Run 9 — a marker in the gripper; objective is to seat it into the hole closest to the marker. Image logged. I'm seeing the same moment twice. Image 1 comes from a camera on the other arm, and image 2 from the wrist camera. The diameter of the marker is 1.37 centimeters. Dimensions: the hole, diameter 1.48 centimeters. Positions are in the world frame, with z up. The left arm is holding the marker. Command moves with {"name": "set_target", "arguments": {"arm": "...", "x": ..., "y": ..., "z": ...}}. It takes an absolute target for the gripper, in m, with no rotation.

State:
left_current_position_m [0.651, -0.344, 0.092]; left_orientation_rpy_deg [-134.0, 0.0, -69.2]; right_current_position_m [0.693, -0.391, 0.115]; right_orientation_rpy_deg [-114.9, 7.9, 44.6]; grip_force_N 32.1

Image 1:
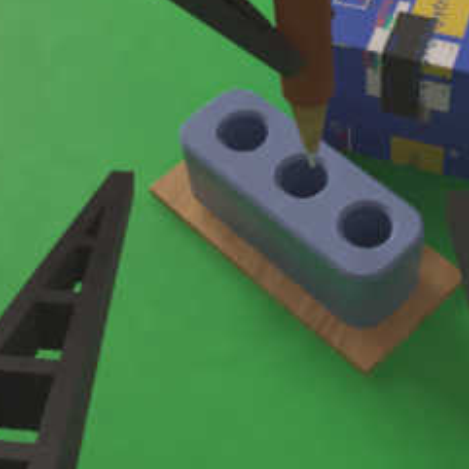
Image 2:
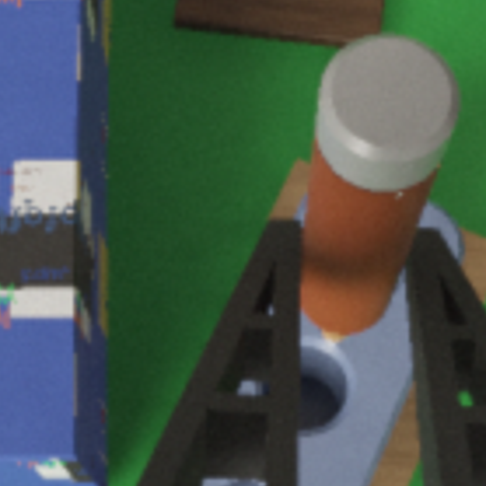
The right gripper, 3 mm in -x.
{"name": "set_target", "arguments": {"arm": "right", "x": 0.690, "y": -0.391, "z": 0.115}}

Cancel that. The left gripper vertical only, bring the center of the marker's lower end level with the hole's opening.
{"name": "set_target", "arguments": {"arm": "left", "x": 0.651, "y": -0.344, "z": 0.080}}
